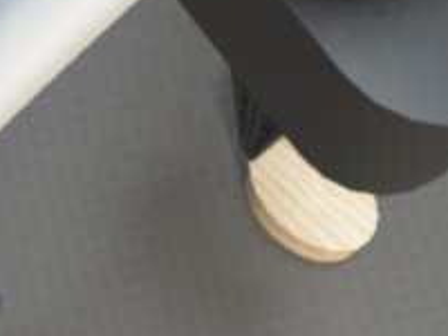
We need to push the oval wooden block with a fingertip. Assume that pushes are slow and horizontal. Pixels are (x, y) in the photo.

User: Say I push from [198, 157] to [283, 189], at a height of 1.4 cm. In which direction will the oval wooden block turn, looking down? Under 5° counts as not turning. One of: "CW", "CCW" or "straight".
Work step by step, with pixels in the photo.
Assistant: In the photo, it goes mostly right.
The center of mass is at [308, 197].
The push's line passes through the center of mass.
Pushing right, through the center of mass, slides it with almost no turn.
Answer: straight
